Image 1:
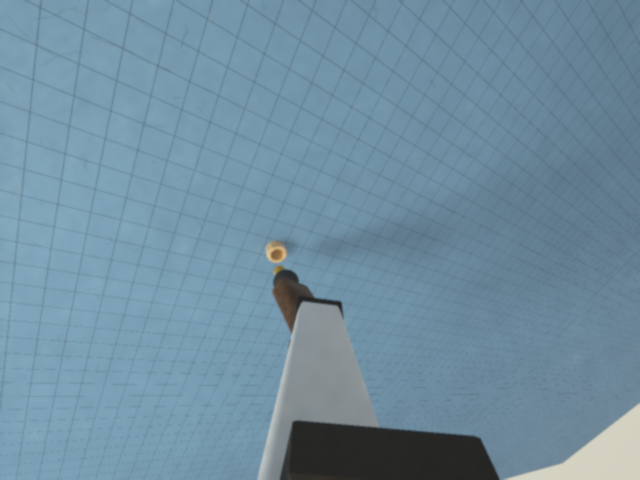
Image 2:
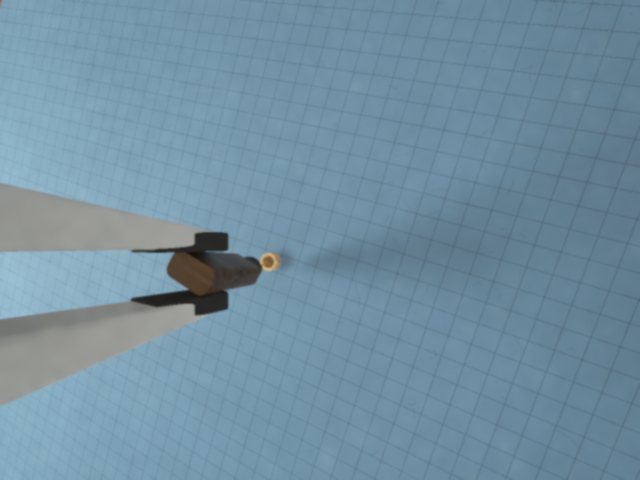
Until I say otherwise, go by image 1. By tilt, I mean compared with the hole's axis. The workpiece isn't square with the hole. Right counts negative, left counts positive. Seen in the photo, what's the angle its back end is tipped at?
-6°
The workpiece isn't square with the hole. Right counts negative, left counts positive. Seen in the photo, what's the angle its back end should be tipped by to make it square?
6°
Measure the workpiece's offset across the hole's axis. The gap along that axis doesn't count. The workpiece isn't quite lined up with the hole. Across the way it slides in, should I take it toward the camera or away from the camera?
toward
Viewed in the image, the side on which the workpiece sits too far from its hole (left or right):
Left
